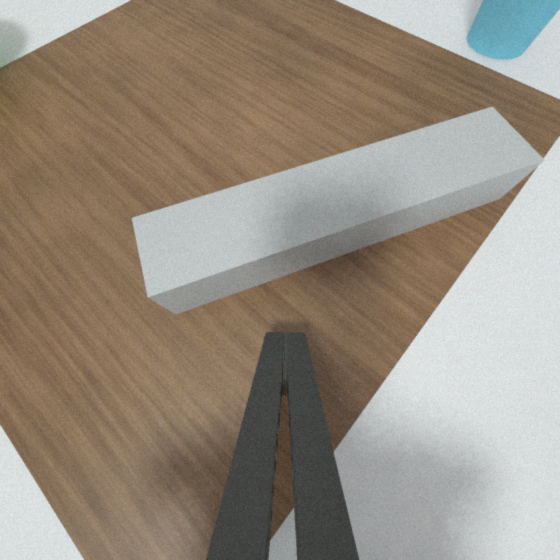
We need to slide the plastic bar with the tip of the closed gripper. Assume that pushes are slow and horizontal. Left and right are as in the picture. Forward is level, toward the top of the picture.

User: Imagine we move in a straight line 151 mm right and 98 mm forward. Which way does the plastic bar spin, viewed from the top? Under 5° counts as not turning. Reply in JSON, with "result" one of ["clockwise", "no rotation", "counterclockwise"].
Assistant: {"result": "no rotation"}

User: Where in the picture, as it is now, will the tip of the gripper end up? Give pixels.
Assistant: (556, 160)
